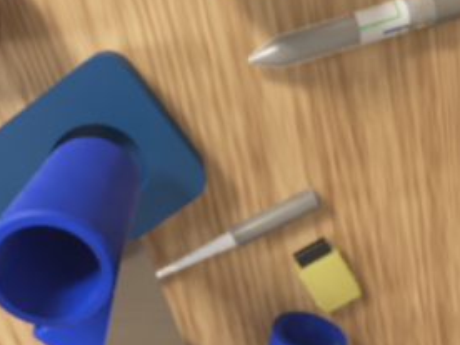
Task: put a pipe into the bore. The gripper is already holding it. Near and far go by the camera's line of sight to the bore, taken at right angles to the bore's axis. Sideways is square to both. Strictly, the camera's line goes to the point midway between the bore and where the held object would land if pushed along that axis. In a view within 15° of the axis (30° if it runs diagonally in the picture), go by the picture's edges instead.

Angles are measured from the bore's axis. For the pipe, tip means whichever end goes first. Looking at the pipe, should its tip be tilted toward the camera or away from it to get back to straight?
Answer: away
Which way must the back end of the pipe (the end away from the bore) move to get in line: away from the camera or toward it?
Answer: Toward it
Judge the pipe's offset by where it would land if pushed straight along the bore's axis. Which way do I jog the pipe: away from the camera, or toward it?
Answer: away
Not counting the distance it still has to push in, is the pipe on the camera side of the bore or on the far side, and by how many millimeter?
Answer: On the camera side, 3 mm.
